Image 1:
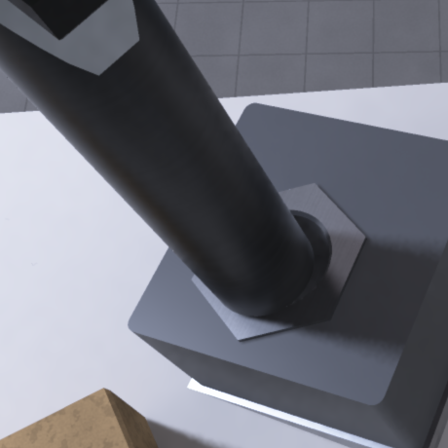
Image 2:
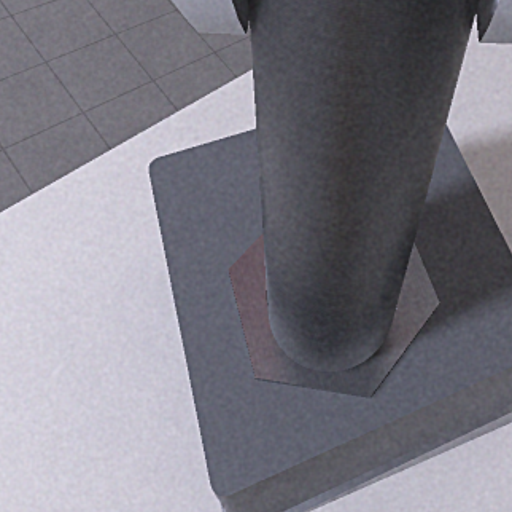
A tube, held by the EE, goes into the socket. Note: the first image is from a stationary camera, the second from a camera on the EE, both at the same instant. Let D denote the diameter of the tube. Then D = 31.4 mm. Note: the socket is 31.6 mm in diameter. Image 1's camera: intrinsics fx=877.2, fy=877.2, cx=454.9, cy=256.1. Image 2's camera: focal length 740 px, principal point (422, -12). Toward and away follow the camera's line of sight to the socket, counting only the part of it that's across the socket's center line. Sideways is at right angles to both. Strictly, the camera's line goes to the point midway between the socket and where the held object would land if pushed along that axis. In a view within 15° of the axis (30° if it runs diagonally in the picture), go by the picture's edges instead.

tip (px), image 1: (263, 267)
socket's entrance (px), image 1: (277, 258)
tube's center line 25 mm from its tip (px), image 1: (231, 227)
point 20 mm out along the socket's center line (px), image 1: (252, 225)
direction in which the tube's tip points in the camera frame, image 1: [0.15, 0.45, 0.88]
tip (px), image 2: (332, 303)
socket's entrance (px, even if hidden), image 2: (333, 285)
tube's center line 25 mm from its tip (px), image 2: (336, 262)
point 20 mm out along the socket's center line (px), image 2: (334, 253)
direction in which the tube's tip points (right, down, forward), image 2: [-0.13, 0.68, 0.72]
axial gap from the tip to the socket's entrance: 1.8 mm
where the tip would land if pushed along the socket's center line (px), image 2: (332, 306)
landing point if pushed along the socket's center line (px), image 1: (265, 270)

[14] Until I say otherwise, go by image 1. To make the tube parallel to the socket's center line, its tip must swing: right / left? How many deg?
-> 1° right

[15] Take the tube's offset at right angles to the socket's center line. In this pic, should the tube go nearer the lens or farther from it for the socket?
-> Farther

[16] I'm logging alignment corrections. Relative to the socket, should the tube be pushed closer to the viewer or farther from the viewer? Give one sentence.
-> It should be pushed farther from the viewer.

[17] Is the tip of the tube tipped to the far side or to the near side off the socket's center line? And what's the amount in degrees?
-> 2° to the far side

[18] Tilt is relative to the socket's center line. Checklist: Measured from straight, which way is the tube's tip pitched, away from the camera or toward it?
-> The tip is pitched 2° away from the camera.

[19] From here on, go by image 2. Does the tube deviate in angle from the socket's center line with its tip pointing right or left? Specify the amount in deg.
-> 2° left
